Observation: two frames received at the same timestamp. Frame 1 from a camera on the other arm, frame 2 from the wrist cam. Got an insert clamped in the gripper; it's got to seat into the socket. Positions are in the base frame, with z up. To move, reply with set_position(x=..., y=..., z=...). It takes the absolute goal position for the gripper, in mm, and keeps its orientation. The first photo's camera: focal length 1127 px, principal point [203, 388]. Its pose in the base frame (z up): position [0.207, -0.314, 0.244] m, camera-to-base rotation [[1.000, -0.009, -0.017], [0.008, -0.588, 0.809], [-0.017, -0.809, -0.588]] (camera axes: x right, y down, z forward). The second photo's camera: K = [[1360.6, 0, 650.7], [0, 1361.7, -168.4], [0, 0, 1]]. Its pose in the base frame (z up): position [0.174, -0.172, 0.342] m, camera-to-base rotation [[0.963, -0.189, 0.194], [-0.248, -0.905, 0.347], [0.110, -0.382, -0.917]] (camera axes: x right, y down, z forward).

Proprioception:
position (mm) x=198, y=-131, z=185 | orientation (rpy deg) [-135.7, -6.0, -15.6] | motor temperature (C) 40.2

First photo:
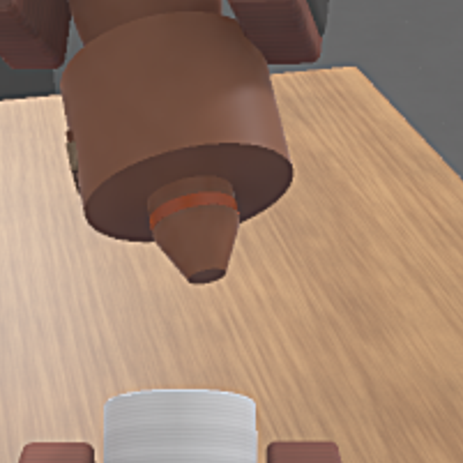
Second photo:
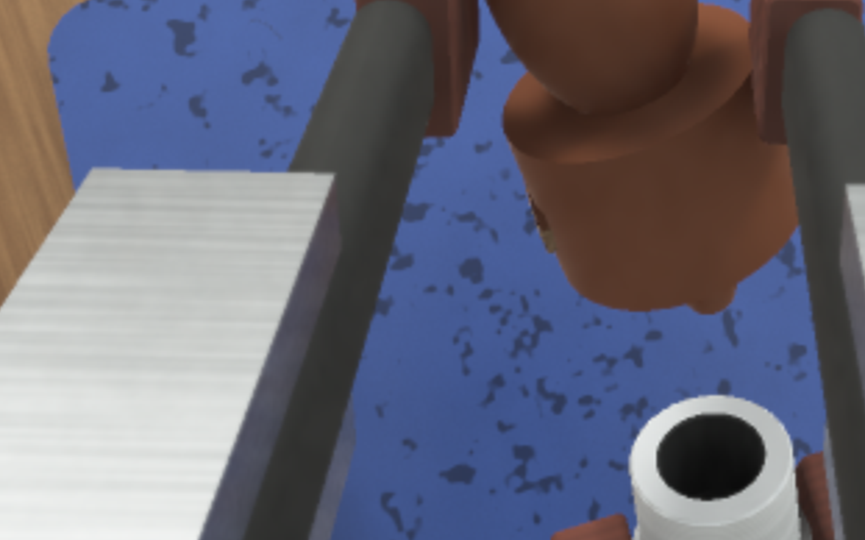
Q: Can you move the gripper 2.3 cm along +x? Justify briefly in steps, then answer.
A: Now at x=198, y=-131, z=185
Move by x=23, y=0, z=0
x: 198 + 23 = 221
y: -131 + 0 = -131
z: 185 + 0 = 185
Final answer: set_position(x=221, y=-131, z=185)
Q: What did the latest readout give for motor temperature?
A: 40.2 C
